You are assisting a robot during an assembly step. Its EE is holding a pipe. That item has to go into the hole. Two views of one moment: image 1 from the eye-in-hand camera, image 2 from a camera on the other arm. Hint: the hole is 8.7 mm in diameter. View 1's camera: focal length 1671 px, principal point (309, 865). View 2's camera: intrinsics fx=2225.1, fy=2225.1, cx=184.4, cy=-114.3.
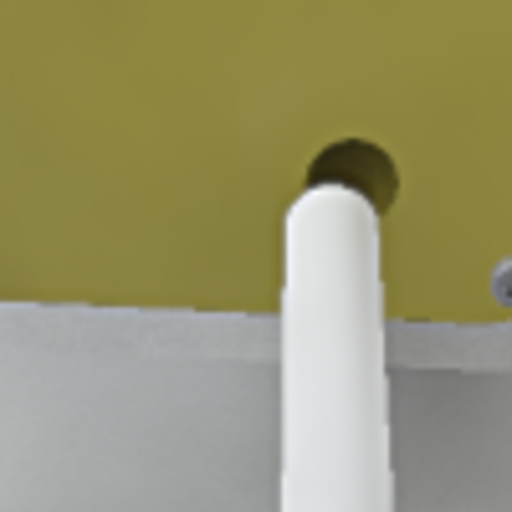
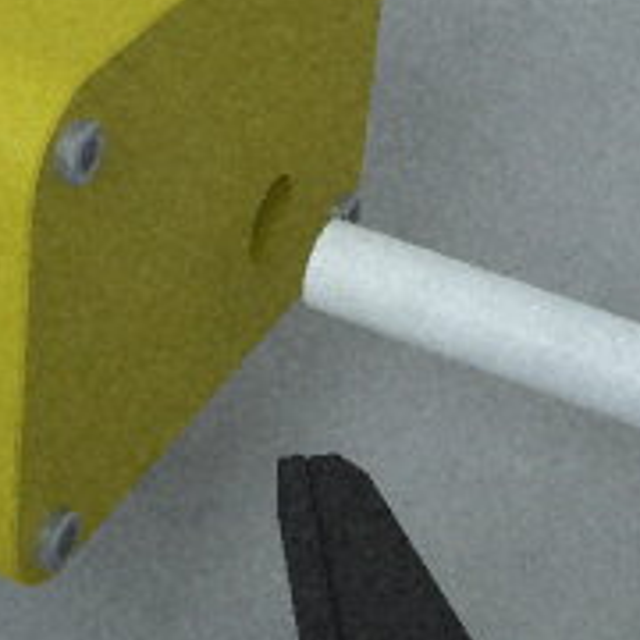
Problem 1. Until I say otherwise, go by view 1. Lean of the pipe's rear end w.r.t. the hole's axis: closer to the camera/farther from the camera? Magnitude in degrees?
0.0°
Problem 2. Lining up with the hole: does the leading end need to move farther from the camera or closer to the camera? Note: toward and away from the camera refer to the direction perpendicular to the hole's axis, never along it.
Closer
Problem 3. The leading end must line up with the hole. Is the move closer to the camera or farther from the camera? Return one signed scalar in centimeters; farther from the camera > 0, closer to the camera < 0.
-0.10
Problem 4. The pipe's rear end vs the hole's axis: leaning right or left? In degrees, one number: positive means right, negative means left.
0.0
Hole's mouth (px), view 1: (351, 184)
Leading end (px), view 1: (331, 230)
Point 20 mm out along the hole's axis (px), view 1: (356, 302)
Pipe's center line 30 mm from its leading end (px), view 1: (335, 427)
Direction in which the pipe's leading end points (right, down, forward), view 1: [0.00, -0.76, 0.64]
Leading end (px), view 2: (323, 262)
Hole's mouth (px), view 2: (271, 220)
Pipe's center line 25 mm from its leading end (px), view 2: (589, 357)
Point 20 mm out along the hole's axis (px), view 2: (475, 292)
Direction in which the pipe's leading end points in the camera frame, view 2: [-0.88, -0.25, 0.40]
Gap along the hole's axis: 0.62 cm
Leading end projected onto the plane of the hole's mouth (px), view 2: (261, 240)
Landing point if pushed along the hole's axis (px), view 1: (331, 195)
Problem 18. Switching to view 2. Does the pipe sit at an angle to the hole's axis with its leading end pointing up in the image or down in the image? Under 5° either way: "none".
none
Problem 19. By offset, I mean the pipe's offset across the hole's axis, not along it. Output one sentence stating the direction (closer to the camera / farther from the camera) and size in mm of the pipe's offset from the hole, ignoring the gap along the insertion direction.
The pipe is 0.8 mm closer to the camera.
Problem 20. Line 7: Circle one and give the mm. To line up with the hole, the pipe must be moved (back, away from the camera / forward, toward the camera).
Back, away from the camera, 0.8 mm
